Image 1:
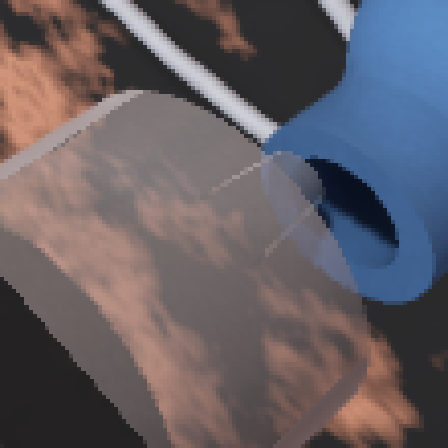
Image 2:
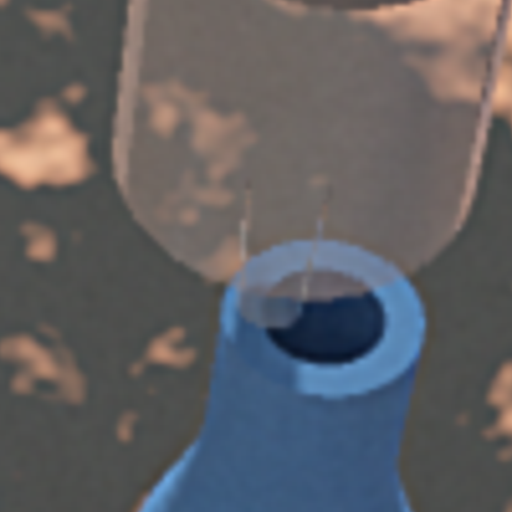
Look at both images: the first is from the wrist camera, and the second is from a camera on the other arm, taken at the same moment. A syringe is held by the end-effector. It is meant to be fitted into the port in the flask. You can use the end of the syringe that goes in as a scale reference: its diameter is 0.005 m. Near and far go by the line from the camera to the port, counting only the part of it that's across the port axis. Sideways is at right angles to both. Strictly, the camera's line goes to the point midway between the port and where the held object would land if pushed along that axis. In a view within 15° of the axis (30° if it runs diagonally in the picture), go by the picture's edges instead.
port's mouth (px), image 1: (342, 212)
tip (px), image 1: (296, 177)
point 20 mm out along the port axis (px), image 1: (220, 313)
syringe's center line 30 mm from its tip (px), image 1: (100, 329)
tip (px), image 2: (269, 303)
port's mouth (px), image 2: (323, 316)
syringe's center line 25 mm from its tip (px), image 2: (313, 37)
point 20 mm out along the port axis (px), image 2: (362, 105)
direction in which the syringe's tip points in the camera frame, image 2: [0.02, 0.60, 0.80]
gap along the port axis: 0.2 mm
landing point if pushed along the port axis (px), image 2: (269, 305)
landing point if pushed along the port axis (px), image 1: (297, 176)
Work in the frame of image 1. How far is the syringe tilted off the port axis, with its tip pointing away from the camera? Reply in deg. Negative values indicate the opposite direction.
-0.6
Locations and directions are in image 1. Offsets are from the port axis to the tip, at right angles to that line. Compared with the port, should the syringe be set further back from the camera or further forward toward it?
Further forward
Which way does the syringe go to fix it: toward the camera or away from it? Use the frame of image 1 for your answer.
Toward the camera, 1.0 mm.
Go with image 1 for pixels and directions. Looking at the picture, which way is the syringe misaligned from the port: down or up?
Up
